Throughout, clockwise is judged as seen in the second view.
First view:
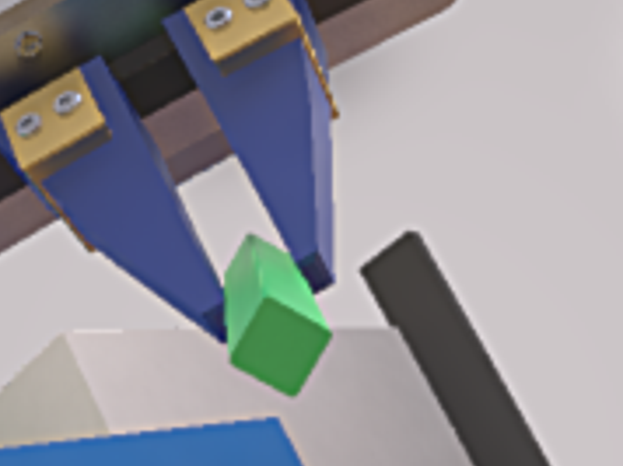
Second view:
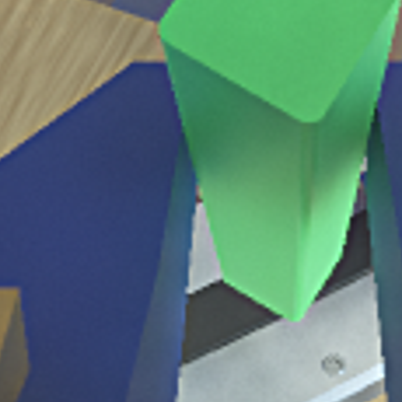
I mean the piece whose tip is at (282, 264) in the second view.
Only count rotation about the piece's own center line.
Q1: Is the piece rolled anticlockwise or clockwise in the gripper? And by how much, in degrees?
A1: clockwise, 32°
